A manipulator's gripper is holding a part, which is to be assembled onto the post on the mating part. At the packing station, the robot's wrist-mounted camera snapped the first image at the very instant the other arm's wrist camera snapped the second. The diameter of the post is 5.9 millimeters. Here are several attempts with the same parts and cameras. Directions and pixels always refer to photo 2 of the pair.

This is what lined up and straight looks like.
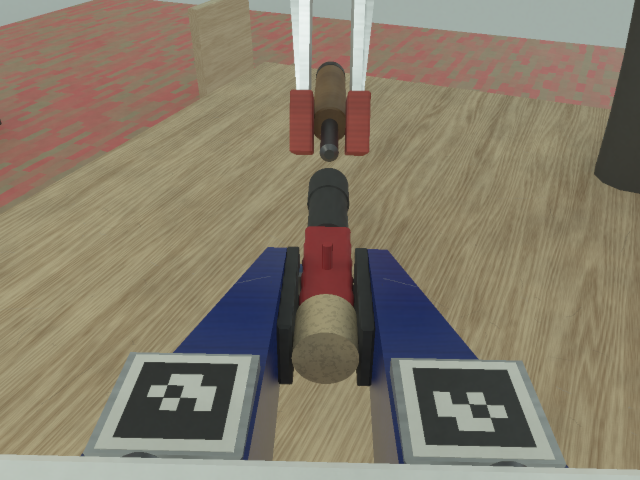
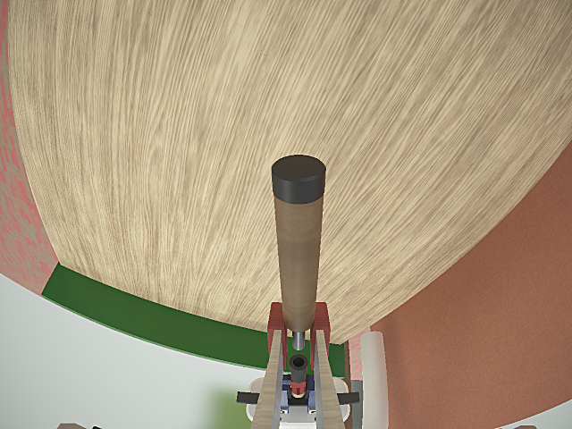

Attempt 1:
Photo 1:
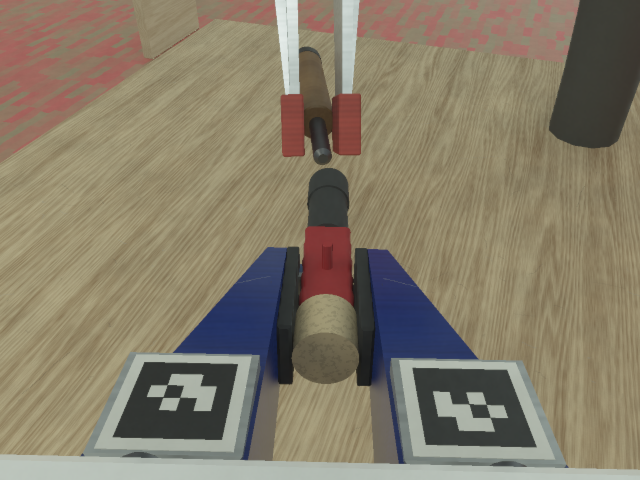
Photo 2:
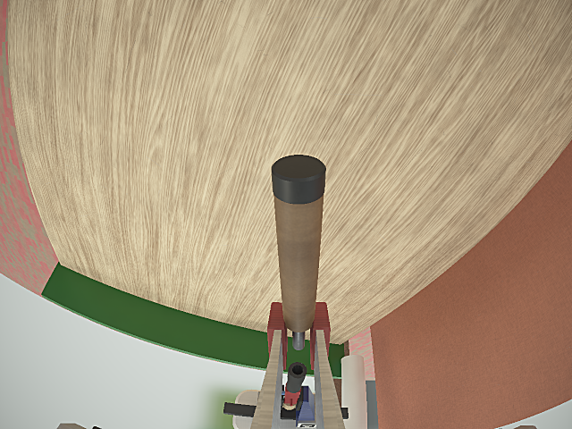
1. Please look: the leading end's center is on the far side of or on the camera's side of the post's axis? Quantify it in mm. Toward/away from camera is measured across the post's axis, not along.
camera's side, 4 mm
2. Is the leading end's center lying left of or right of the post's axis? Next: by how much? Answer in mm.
0 mm
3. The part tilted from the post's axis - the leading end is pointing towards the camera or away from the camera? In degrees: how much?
away, 5°
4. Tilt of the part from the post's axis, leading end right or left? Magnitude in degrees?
right, 5°

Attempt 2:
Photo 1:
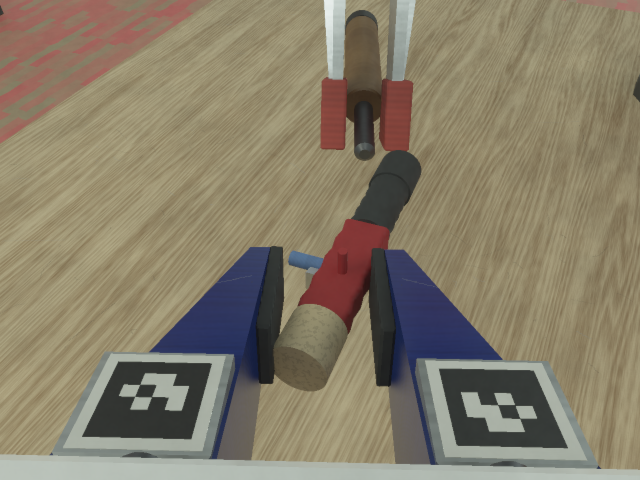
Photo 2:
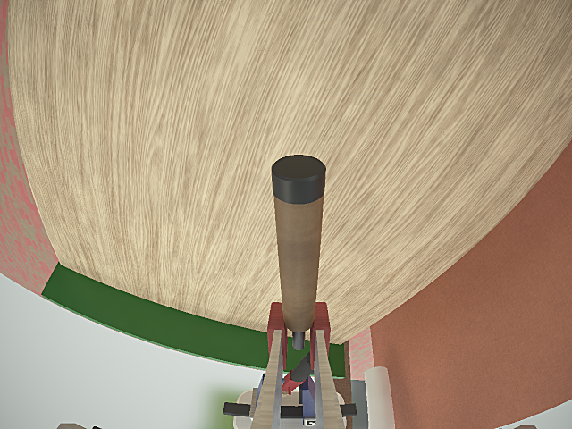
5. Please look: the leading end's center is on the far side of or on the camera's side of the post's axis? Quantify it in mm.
camera's side, 2 mm
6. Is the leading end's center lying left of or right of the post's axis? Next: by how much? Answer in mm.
right, 9 mm
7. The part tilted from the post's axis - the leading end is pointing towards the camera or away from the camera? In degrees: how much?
away, 3°
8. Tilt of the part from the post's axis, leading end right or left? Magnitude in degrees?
right, 18°
